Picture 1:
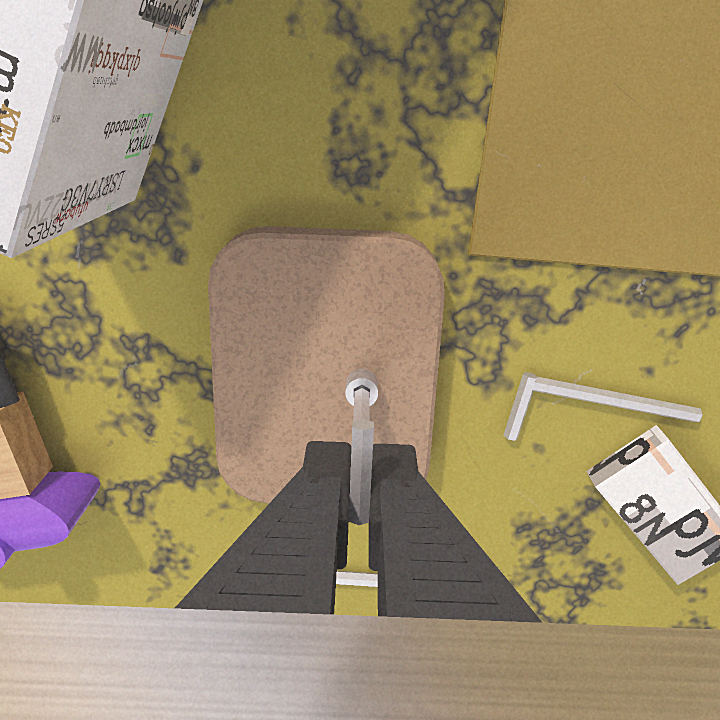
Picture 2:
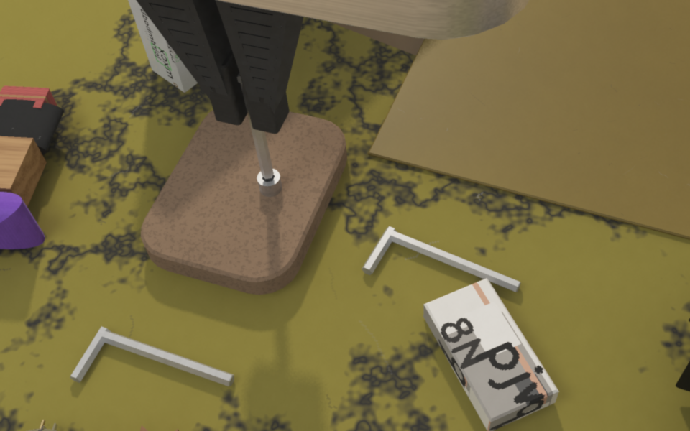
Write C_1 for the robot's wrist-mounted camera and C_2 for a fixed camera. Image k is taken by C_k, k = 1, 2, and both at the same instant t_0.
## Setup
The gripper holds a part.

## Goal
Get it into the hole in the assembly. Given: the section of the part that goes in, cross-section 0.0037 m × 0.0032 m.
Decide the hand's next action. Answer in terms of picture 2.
It's lined up and straight, so guide it straight in.

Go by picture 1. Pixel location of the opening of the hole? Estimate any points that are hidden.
[361, 393]

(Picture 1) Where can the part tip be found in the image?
[361, 395]

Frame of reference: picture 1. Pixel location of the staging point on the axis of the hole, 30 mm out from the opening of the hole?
[360, 463]

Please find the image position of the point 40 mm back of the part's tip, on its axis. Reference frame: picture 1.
[359, 499]

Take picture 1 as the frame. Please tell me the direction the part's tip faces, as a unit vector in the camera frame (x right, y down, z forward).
[0.01, -0.38, 0.93]

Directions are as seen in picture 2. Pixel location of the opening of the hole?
[268, 177]

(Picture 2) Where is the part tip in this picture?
[267, 175]

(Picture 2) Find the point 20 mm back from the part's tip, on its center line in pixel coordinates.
[258, 132]

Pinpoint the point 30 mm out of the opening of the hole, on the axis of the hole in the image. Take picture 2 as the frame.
[253, 110]

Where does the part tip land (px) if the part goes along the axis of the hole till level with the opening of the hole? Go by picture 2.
[268, 177]

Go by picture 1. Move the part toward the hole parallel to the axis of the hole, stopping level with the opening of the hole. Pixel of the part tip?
[361, 393]

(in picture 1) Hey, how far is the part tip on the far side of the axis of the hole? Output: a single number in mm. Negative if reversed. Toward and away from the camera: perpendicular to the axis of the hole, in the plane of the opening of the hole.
0
